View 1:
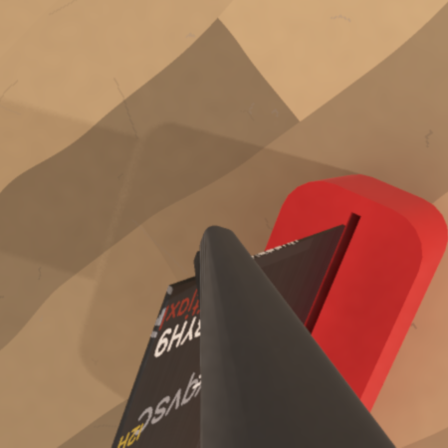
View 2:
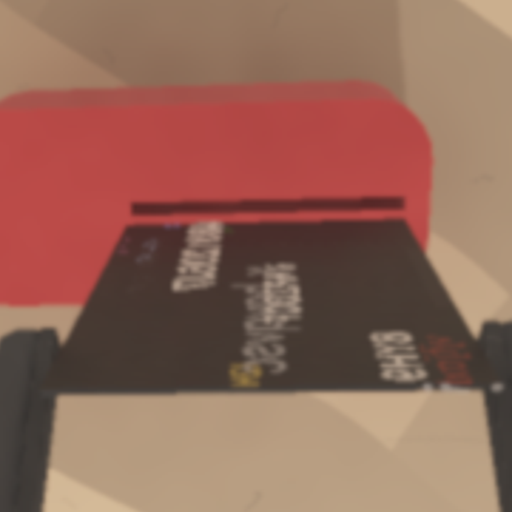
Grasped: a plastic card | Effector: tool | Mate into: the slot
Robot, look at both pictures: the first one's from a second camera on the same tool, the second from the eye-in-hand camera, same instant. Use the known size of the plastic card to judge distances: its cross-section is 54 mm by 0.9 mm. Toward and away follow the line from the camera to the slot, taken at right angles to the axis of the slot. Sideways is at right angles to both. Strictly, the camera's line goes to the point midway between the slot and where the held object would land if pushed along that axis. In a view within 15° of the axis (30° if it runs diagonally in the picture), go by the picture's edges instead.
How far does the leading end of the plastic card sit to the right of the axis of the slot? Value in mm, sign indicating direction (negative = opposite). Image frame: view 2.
-0.4
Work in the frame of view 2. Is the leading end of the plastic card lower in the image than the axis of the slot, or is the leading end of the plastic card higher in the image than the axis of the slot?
Lower
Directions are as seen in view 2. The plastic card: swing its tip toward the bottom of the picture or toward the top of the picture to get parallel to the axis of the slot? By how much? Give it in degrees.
0°
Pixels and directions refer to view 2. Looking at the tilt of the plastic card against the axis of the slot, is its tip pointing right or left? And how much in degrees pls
0°
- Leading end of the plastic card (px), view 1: (306, 315)
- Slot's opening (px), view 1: (318, 303)
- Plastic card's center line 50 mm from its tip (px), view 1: (220, 369)
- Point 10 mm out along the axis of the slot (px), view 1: (305, 311)
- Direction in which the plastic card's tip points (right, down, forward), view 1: [0.54, -0.05, 0.84]
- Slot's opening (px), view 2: (266, 206)
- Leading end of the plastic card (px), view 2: (264, 223)
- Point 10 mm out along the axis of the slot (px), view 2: (266, 217)
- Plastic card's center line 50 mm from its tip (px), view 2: (265, 299)
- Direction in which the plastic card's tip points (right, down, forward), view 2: [0.05, -0.41, 0.91]
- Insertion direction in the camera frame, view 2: [0.06, -0.41, 0.91]
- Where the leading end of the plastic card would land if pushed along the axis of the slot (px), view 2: (264, 210)
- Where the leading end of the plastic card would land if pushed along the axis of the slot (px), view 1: (320, 306)
